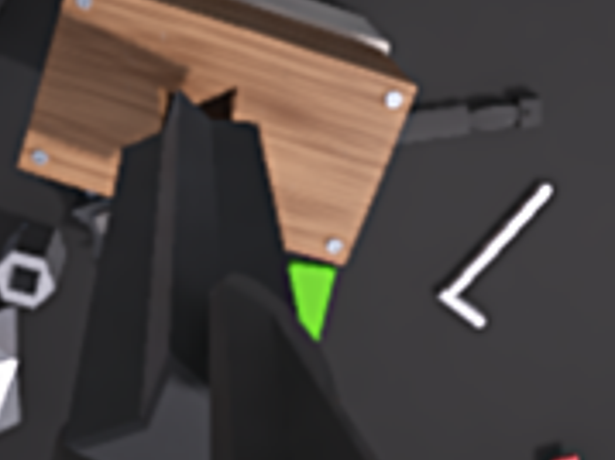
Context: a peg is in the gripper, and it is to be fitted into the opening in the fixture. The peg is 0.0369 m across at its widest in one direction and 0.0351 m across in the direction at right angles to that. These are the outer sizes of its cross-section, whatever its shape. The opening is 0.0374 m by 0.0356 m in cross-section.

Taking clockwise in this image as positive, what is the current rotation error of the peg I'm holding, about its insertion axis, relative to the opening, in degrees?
+24.9°
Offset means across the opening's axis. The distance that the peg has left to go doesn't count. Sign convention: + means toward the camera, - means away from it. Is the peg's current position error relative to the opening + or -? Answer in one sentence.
The error is +.
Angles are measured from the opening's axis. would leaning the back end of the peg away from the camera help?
no
